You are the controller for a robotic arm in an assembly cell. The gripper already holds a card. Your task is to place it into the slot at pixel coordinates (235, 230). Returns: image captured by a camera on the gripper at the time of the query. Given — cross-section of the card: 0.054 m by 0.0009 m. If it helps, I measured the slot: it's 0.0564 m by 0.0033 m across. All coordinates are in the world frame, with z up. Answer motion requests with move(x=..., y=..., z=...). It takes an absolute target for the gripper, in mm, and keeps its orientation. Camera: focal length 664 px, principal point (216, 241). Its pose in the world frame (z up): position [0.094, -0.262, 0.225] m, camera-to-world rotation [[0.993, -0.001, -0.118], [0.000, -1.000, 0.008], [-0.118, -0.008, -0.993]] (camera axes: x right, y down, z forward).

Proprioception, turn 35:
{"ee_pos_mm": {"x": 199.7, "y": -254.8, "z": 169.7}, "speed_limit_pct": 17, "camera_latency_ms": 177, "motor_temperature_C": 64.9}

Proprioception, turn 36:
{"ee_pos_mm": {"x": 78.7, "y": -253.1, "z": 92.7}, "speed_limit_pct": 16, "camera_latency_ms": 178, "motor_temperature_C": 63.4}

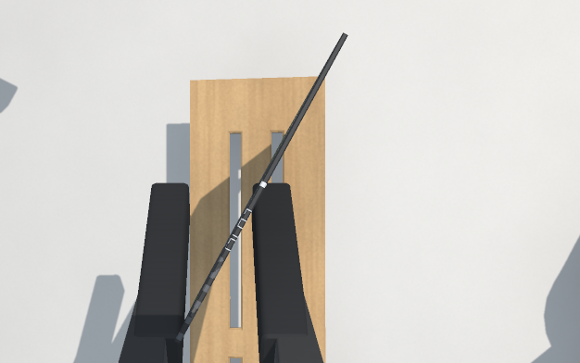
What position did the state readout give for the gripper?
{"x": 78.7, "y": -253.1, "z": 92.7}
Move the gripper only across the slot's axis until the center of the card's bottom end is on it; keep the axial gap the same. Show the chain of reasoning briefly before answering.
Now at {"x": 78.7, "y": -253.1, "z": 92.7}
Move by {"x": -2.5, "y": -4.1, "z": 0.0}
x: 78.7 - 2.5 = 76.2
y: -253.1 - 4.1 = -257.2
z: 92.7 + 0.0 = 92.7
Answer: move(x=76.2, y=-257.2, z=92.7)
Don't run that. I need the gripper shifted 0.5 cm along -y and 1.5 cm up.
move(x=78.7, y=-258.1, z=107.7)
